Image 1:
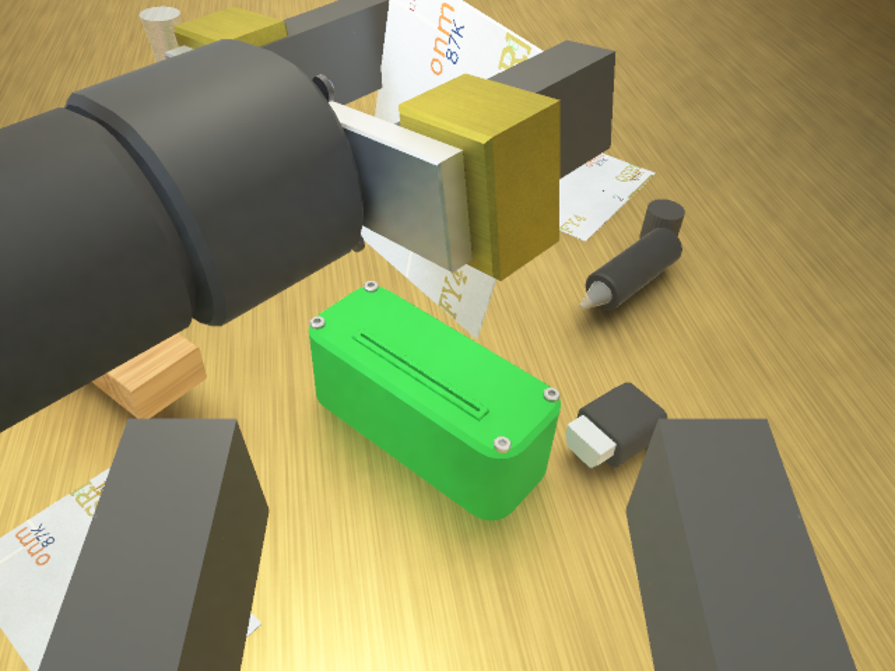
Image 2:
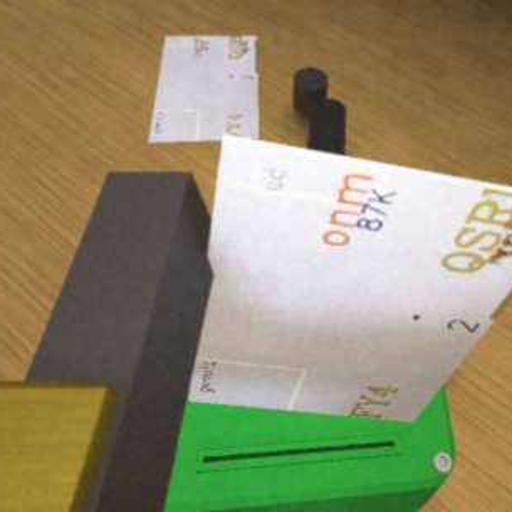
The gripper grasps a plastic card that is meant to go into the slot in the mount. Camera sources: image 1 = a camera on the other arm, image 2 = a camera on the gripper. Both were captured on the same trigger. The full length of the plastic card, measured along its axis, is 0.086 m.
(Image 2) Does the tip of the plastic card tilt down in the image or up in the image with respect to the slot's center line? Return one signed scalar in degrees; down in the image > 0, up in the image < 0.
4
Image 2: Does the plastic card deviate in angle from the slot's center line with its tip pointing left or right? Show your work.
Tip at (305, 410)
50 mm back along its center line: (355, 301)
If it were straight, that would be at (316, 314)
The difference has a component of 38.8 px right
At about 5.57 px/mm, that's 38.8 / 5.57 = 7.0 mm
Its back end leans asin(7.0 / 50) = 8° that way, so its tip points left
Answer: Left
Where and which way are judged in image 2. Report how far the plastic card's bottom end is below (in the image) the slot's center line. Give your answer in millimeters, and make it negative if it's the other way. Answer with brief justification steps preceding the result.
Tip at (305, 410), slot at (301, 451)
Gap along the axis ≈ 38.8 mm
Pushed straight in, it lands at (300, 456)
Its miss has a component of 4.9 px down in the image
Scale that way ≈ 4.0 px/mm
Offset = 4.9 / 4.0 = 1.2 mm
Answer: 1.2
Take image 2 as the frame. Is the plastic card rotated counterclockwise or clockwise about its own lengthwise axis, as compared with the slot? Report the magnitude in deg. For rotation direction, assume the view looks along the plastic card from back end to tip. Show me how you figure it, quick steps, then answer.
Across its tip, its midline runs from (195, 399) to (407, 419)
Matched to the slot, that would run from (192, 412) to (406, 408)
So it's rolled about 6° clockwise
Answer: 6 degrees clockwise
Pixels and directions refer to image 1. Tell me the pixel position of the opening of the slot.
(417, 370)
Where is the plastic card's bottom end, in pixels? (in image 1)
(415, 284)
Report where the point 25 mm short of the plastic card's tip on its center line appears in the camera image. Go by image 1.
(429, 221)
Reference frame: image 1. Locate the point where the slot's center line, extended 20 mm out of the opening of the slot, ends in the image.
(418, 328)
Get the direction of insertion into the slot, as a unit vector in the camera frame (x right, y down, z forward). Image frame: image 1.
[-0.04, 0.72, 0.69]
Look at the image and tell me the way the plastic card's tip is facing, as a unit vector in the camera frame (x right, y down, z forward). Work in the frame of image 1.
[-0.19, 0.67, 0.72]
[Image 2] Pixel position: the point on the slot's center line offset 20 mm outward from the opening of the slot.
(304, 429)
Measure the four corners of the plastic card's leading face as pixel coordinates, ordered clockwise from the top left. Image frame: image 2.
(195, 397), (407, 418), (407, 421), (194, 401)
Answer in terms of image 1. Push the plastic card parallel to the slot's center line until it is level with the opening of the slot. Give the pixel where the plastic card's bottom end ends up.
(414, 371)
